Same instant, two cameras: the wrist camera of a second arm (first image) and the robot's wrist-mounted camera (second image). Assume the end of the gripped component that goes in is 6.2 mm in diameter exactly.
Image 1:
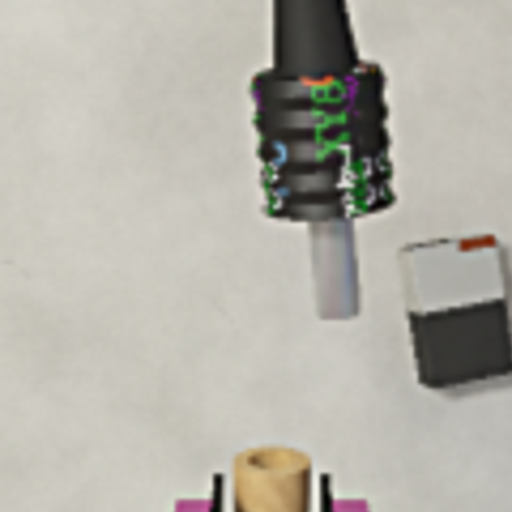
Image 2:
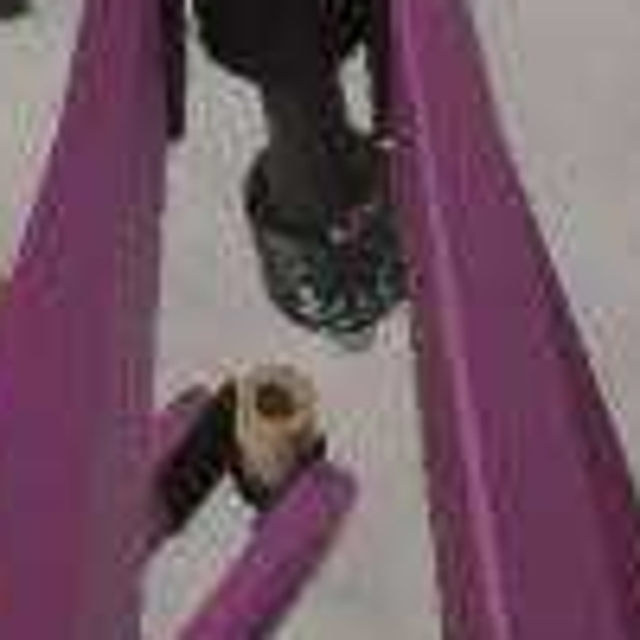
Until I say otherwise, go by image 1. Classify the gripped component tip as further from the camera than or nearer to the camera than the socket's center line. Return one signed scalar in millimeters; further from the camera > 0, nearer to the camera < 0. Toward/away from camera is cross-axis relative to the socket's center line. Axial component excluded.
4.1
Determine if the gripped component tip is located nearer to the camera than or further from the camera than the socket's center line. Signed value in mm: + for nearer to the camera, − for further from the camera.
-4.1
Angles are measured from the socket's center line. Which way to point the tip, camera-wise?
Toward the camera.
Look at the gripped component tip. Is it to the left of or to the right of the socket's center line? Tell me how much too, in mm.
Right, 8.9 mm
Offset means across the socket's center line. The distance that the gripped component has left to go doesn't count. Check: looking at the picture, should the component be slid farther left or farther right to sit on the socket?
Farther left
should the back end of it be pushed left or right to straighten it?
right
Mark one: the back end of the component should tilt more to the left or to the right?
right
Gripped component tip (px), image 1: (338, 313)
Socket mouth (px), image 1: (271, 460)
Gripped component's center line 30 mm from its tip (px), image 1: (318, 93)
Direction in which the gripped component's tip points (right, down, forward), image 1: [0.10, 0.86, 0.50]
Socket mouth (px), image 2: (276, 399)
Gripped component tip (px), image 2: (352, 335)
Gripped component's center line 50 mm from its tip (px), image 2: (300, 85)
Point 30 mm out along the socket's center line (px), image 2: (272, 279)
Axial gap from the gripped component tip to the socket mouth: 19.8 mm
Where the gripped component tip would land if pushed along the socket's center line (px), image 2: (349, 410)
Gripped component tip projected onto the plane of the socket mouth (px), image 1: (336, 450)
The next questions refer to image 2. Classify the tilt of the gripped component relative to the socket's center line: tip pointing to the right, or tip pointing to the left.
Right
